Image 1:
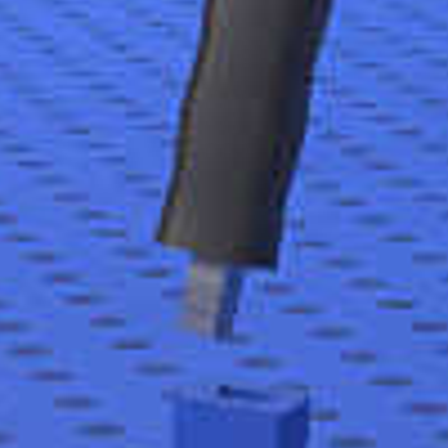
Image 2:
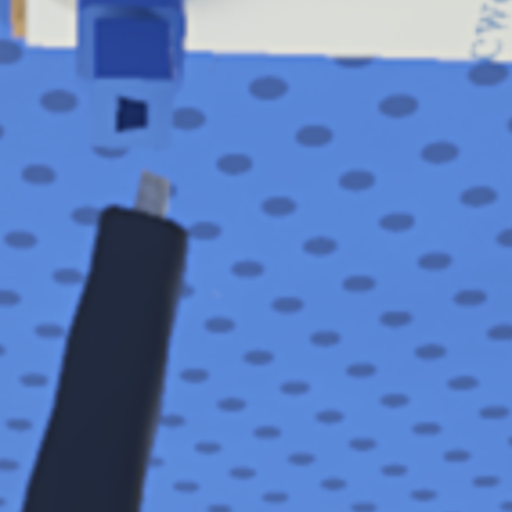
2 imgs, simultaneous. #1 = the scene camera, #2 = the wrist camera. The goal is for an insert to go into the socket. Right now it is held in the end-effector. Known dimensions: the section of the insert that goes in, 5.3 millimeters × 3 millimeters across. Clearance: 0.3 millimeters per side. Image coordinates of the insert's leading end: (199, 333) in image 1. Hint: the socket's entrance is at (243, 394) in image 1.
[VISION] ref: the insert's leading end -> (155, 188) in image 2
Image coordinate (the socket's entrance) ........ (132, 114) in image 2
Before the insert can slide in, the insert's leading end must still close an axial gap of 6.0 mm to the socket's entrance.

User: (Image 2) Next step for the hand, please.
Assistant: Swing the insert's back end 13.4° to the right and 5.3° further from the camera, pivoting on its leading end. Move the insert 2.0 mm to the left and 4.0 mm nearer to the camera. Then slide it straight in.
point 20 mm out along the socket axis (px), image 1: (254, 188)
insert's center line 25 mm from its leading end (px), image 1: (253, 71)
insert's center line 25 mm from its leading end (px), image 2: (101, 430)
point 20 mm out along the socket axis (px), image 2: (140, 298)
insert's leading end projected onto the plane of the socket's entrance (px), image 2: (152, 139)
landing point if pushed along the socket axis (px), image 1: (196, 393)
